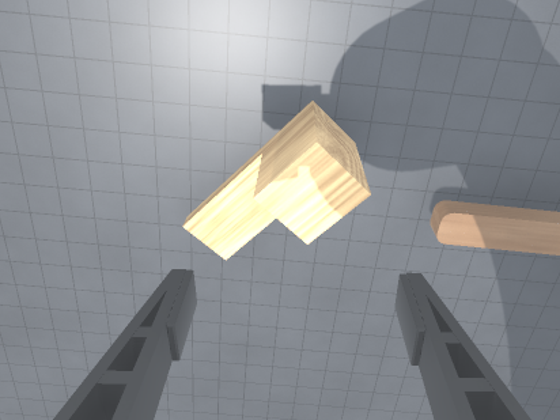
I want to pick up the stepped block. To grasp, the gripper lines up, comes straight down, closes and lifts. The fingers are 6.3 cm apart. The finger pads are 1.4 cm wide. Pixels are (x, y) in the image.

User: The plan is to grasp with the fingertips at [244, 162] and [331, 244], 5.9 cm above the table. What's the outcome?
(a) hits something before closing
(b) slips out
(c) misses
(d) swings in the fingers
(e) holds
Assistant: e
